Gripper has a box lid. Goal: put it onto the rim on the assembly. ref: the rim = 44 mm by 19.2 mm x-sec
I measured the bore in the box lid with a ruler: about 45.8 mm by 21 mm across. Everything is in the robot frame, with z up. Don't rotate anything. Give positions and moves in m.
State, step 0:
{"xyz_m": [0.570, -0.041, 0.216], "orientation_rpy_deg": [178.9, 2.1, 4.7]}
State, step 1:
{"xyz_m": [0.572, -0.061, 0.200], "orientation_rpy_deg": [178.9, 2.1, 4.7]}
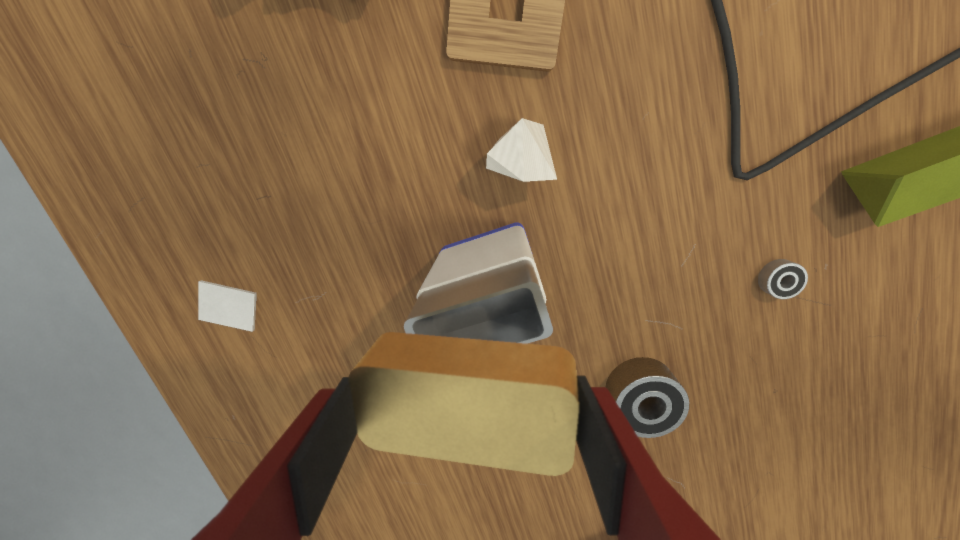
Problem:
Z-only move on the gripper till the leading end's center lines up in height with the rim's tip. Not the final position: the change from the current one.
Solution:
[0.000, 0.000, -0.027]
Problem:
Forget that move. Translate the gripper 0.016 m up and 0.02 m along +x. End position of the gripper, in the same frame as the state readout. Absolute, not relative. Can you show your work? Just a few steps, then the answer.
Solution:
Now at [0.572, -0.061, 0.200]
Move by [0.020, 0.000, 0.016]
x: 0.572 + 0.020 = 0.592
y: -0.061 + 0.000 = -0.061
z: 0.200 + 0.016 = 0.216
Answer: [0.592, -0.061, 0.216]
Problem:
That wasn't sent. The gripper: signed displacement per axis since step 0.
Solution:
[0.002, -0.020, -0.016]
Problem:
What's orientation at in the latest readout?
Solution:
[178.9, 2.1, 4.7]
